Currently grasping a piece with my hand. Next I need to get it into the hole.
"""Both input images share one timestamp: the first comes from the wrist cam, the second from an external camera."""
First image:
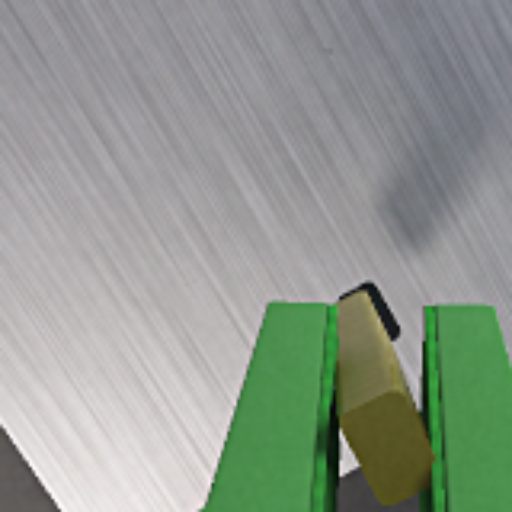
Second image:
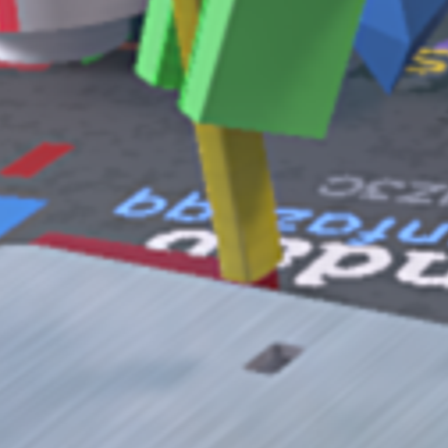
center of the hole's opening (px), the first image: (369, 317)
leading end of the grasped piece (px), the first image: (360, 329)
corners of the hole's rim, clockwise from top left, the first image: (333, 300), (372, 278), (404, 335), (366, 356)
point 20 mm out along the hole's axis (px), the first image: (372, 355)
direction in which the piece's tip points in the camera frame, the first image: [-0.07, -0.27, 0.96]
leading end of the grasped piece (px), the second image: (253, 268)
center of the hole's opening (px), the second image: (274, 358)
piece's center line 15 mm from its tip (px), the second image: (234, 156)
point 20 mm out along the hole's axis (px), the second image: (253, 216)
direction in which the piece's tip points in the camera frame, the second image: [0.15, 0.84, 0.53]
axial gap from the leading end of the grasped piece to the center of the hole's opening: 13.7 mm
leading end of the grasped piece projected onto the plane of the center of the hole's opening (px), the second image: (268, 365)
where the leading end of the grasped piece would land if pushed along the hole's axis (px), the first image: (358, 306)
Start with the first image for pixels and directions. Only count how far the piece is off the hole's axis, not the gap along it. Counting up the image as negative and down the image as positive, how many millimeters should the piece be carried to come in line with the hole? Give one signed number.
+1.4 mm
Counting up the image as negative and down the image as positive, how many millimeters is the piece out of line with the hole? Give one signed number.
-1.4 mm
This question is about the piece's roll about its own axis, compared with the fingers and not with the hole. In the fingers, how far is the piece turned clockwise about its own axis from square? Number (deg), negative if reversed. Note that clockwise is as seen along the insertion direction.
-27
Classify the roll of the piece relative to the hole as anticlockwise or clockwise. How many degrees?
clockwise, 3°
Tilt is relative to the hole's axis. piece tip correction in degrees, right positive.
2
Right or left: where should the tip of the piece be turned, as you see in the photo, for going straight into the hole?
right
